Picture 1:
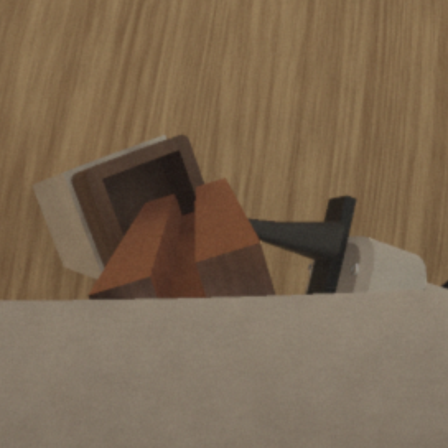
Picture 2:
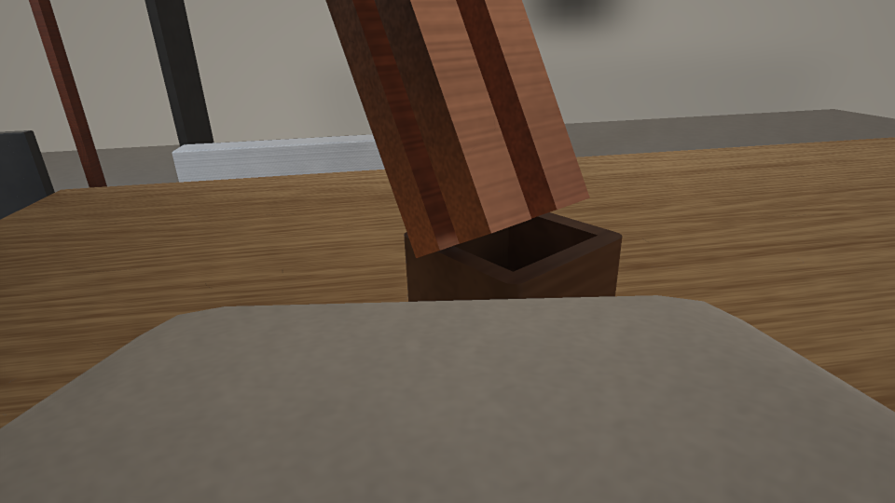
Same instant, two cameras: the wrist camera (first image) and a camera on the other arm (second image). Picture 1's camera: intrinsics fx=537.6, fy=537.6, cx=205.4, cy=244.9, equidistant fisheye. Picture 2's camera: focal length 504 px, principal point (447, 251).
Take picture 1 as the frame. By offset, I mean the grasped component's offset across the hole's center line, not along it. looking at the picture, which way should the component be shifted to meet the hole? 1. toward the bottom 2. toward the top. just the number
2
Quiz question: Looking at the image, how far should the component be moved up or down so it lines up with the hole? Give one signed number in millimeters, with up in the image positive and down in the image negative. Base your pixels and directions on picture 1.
+9.0 mm
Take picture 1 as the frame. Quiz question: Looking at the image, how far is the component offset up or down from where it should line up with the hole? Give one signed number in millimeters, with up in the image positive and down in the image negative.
-9.0 mm
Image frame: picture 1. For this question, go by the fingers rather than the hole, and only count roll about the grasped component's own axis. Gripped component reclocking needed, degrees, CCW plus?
-16°
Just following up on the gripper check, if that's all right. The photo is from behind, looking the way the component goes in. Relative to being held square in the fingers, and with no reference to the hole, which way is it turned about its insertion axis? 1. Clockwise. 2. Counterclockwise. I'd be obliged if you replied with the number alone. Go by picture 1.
2
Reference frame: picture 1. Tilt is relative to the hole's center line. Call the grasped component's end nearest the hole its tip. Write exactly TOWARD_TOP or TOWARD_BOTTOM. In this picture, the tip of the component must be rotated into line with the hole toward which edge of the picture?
TOWARD_BOTTOM
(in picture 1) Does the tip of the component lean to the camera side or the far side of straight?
It leans to the far side, by 27°.
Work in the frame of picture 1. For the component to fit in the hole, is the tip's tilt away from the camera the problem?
Yes
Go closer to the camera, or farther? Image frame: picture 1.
Closer.
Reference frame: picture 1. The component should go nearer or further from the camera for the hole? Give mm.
Nearer, 12.9 mm.
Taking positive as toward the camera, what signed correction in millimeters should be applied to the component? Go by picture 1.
+12.9 mm
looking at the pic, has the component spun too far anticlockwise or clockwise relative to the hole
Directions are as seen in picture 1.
clockwise
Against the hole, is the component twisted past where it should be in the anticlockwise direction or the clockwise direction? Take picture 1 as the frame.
clockwise
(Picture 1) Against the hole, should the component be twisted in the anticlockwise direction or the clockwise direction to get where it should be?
anticlockwise
